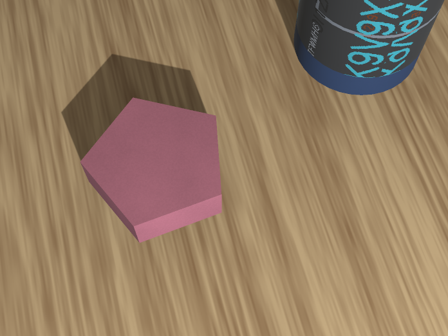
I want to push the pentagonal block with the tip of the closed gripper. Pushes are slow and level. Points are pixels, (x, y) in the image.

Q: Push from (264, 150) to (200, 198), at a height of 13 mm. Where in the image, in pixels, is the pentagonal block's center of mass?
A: (159, 167)

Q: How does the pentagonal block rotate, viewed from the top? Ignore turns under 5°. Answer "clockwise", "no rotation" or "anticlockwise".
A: clockwise
